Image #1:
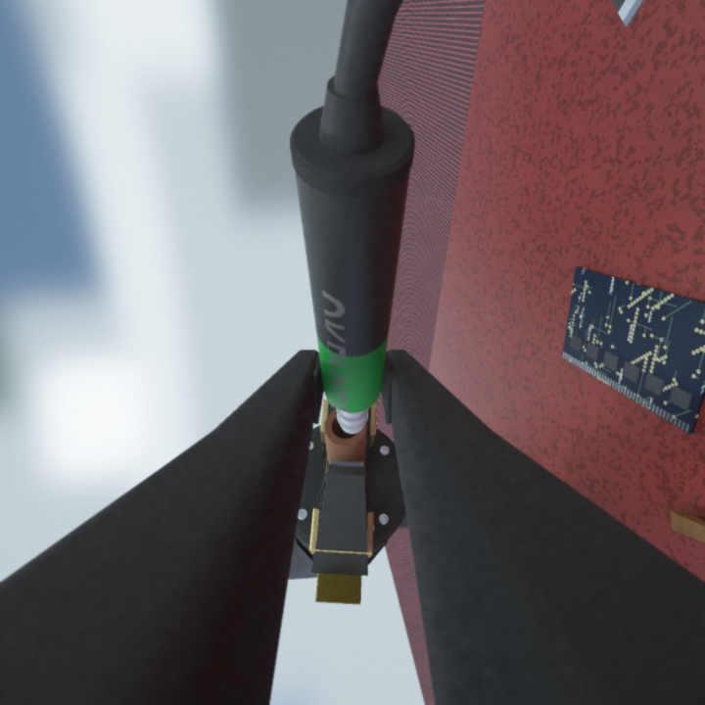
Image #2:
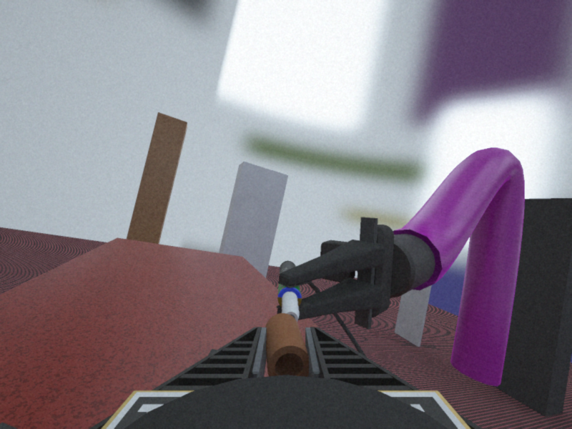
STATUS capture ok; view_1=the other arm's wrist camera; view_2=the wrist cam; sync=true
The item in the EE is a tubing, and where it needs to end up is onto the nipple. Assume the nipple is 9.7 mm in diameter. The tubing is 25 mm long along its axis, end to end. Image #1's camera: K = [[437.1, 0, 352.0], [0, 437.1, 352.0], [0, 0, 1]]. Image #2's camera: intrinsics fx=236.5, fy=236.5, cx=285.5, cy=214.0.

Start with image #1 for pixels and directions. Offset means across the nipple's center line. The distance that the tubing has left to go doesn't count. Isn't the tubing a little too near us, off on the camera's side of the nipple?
No
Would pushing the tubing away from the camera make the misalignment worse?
Yes
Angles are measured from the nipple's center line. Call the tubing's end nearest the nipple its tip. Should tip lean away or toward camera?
toward
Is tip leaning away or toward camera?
away
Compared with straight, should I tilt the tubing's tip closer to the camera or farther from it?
Closer to the camera.
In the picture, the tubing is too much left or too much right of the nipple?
Too much left
